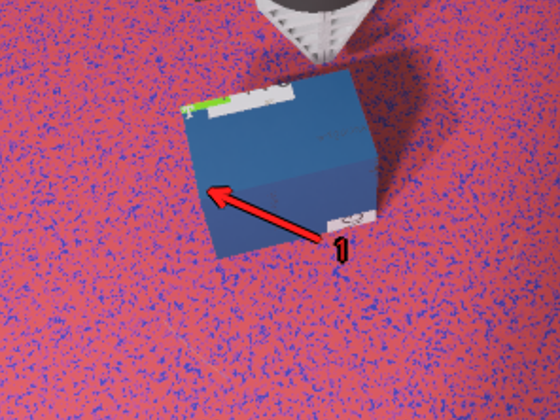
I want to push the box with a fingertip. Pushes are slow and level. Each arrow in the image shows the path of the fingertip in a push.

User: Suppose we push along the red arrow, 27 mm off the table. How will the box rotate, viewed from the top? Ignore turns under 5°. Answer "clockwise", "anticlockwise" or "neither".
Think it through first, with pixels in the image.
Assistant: The push goes from [317, 239] to [211, 191].
In the image, it goes mostly left.
The center of mass is at [281, 165]. Projected to the push's height, it's at [282, 171].
The push's line passes below the center of mass.
Pushing left, below the center of mass, turns it clockwise.
Answer: clockwise
